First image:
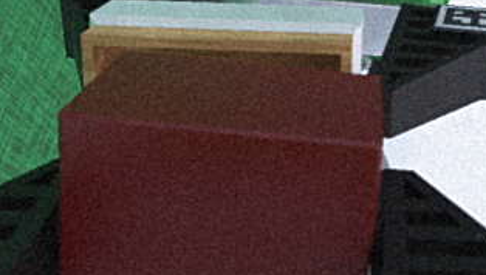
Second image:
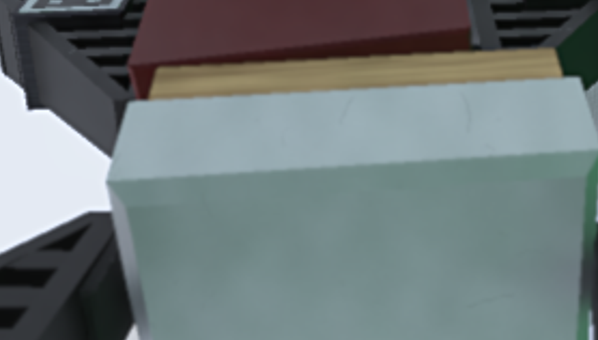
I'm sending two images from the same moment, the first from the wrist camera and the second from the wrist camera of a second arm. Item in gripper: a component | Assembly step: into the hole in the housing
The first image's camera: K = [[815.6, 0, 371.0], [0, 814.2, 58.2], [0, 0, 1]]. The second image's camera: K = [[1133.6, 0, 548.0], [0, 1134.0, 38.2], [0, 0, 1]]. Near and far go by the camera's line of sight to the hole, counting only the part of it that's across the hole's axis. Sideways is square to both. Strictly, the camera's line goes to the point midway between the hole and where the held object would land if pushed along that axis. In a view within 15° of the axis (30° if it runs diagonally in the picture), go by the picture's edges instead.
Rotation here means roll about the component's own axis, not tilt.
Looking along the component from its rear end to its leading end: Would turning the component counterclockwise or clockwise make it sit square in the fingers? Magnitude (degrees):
Counterclockwise, 4°
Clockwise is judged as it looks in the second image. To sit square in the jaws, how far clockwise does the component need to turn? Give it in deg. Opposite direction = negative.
4
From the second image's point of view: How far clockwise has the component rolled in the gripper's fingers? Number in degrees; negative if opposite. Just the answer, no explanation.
-4
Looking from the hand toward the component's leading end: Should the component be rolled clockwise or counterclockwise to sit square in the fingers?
Counterclockwise
